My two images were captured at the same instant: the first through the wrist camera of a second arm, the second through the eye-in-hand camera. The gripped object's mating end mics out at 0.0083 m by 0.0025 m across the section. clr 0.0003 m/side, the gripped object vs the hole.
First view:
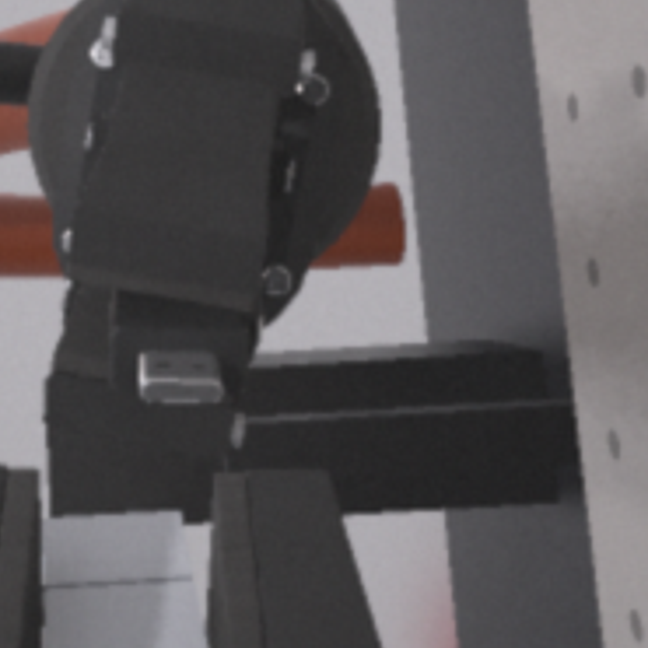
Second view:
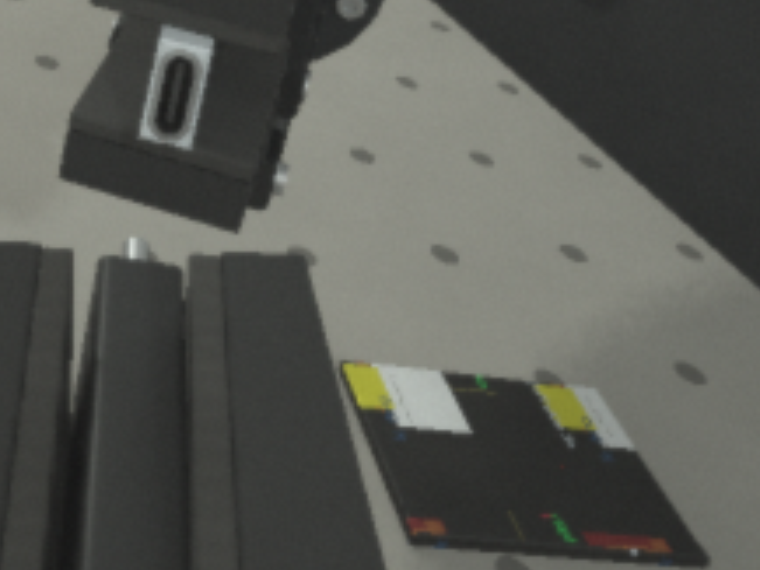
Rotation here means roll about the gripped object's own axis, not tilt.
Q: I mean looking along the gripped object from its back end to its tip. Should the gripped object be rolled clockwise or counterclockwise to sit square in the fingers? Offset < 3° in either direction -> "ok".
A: Counterclockwise
